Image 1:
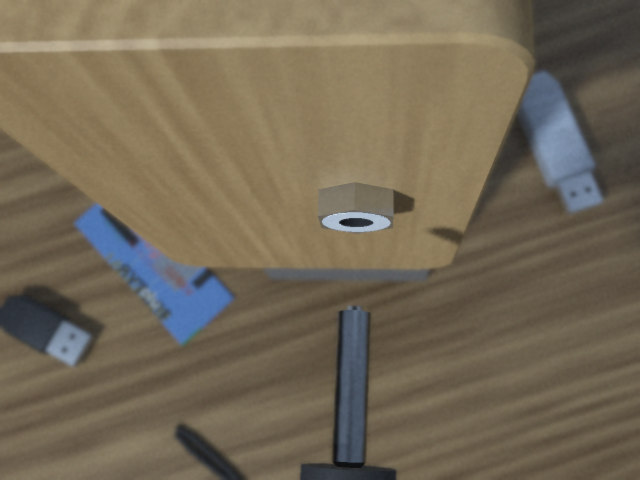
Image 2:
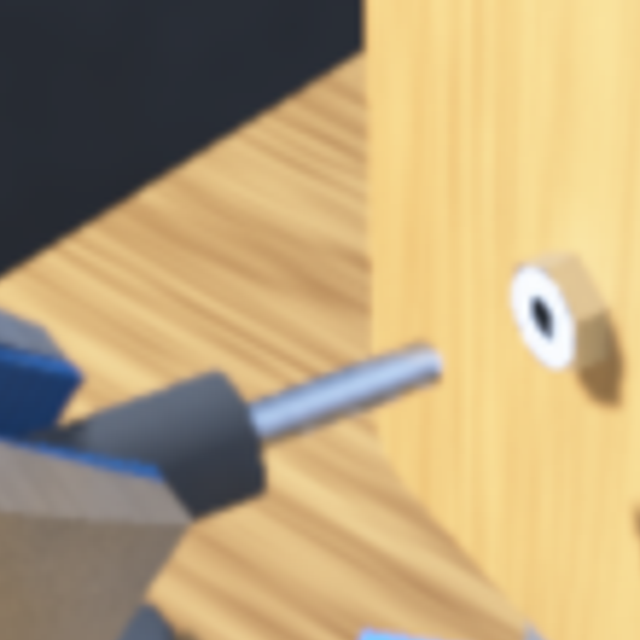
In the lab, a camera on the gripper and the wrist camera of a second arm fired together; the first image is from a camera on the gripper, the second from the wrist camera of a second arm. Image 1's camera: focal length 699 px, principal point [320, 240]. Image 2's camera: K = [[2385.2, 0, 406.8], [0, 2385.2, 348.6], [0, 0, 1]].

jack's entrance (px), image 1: [356, 222]
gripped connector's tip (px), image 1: [354, 307]
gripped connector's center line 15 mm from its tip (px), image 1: [349, 439]
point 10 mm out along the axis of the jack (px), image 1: [354, 303]
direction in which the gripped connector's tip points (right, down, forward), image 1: [0.05, -0.97, 0.25]
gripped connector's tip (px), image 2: [434, 360]
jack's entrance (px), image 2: [543, 318]
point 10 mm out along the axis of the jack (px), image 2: [440, 358]
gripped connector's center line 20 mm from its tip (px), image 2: [213, 442]
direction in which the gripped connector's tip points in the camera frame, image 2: [0.87, -0.32, 0.38]
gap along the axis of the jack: 10.5 mm
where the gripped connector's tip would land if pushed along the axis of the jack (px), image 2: [543, 318]
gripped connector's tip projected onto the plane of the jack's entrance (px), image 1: [356, 222]

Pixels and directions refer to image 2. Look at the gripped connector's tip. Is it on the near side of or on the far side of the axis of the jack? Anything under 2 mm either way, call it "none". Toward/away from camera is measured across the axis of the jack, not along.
none

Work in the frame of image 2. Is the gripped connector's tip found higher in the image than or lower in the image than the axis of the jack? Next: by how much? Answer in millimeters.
0.0 mm

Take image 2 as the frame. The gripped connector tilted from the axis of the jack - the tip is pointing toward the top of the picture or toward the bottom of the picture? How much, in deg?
down, 1 deg

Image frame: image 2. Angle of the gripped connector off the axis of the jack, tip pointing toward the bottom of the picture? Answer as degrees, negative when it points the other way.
1
